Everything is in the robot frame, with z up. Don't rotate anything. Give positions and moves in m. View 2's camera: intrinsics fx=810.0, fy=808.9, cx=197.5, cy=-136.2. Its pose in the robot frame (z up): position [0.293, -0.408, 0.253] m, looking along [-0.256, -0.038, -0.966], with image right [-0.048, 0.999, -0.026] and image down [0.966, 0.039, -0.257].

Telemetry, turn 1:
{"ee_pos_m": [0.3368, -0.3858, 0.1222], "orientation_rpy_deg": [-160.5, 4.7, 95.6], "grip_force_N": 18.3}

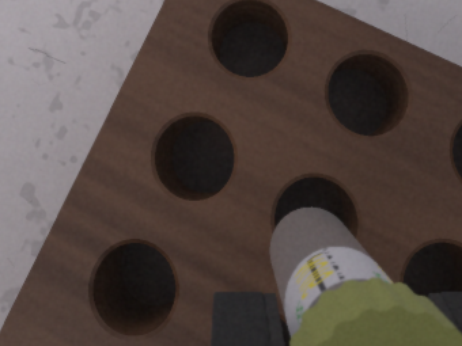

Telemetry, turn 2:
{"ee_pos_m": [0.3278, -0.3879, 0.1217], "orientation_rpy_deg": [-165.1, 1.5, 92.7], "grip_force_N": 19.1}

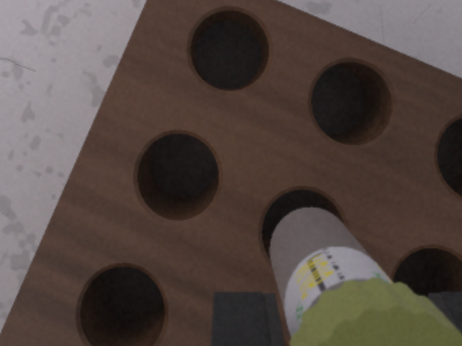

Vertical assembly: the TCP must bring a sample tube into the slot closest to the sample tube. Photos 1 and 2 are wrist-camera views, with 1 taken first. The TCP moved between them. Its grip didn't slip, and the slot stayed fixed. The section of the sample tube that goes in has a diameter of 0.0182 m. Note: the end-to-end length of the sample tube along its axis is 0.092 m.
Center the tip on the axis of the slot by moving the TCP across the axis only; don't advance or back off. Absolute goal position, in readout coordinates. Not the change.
[0.3272, -0.3879, 0.1217]

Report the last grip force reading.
19.1 N

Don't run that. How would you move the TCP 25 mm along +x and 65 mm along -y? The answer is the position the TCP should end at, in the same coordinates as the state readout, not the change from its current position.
[0.3528, -0.4529, 0.1217]

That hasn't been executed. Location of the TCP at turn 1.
[0.3368, -0.3858, 0.1222]
